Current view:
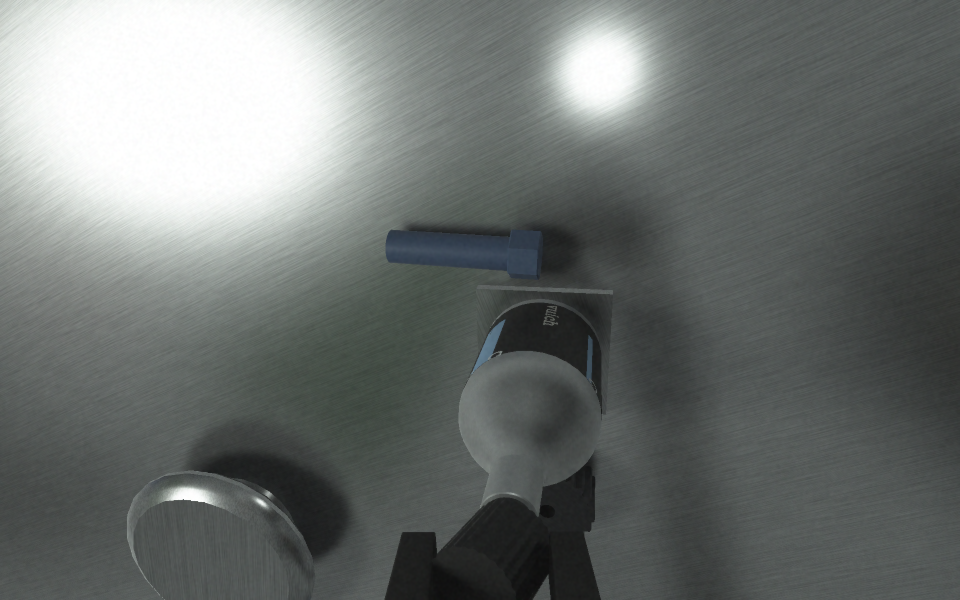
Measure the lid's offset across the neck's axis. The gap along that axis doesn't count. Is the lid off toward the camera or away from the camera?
toward the camera
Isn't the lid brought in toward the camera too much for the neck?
Yes
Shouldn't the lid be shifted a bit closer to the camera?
No
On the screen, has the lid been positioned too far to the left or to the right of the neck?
It has been positioned too far to the right.
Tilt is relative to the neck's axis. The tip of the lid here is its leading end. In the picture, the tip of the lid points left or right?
right
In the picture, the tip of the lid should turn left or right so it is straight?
left
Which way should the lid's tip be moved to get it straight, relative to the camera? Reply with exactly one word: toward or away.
toward
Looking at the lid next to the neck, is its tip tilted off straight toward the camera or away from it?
Its tip is tilted off away from the camera.
